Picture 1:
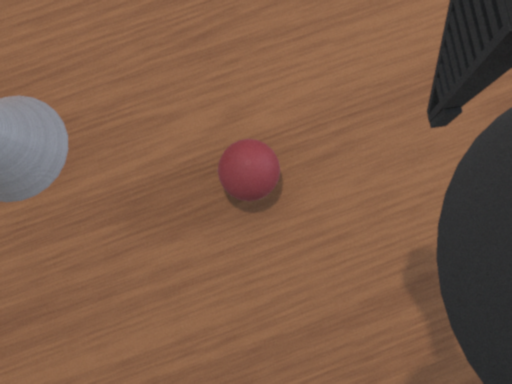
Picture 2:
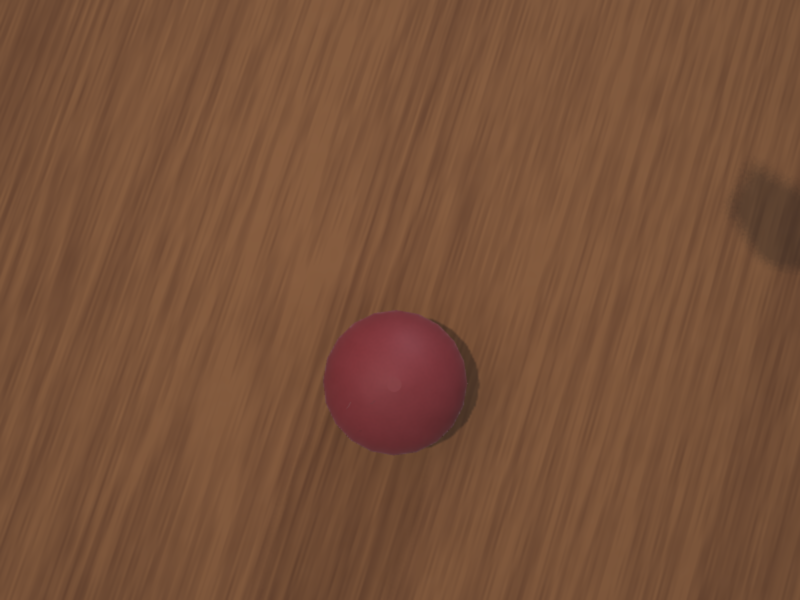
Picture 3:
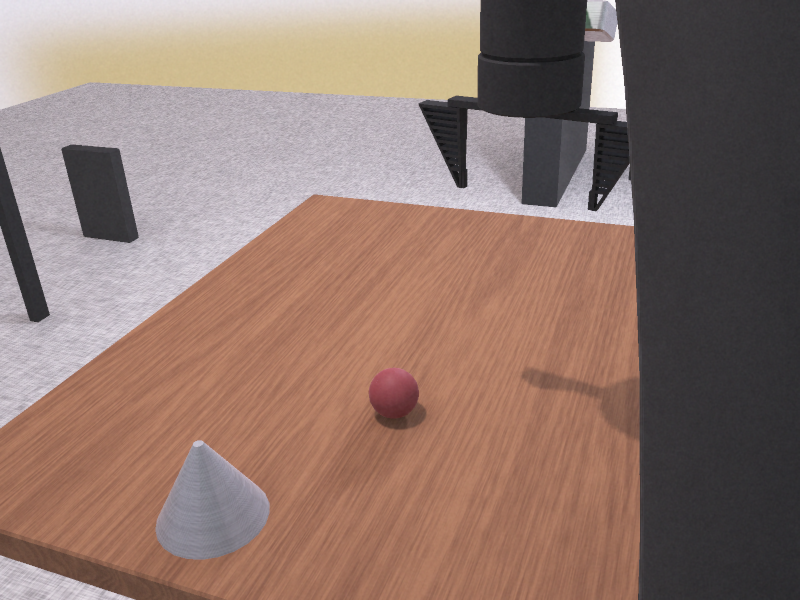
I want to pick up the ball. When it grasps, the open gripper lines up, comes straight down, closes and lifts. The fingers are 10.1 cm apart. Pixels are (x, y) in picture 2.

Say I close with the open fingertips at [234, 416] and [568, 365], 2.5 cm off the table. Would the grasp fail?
No
